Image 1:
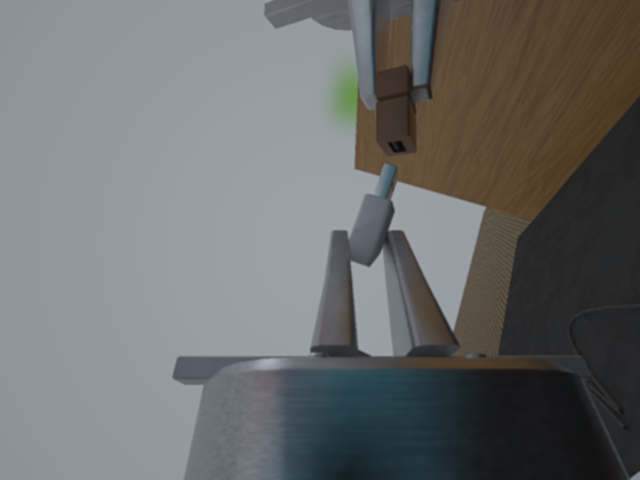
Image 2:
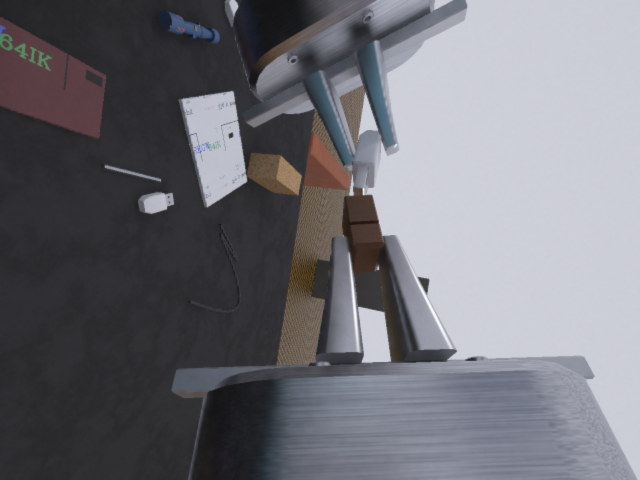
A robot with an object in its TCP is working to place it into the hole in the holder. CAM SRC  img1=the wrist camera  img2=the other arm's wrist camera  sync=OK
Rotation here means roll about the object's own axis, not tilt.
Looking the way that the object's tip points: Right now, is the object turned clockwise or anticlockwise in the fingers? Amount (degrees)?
Anticlockwise, 18°
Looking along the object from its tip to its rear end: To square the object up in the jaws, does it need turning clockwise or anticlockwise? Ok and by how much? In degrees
Anticlockwise, 18°
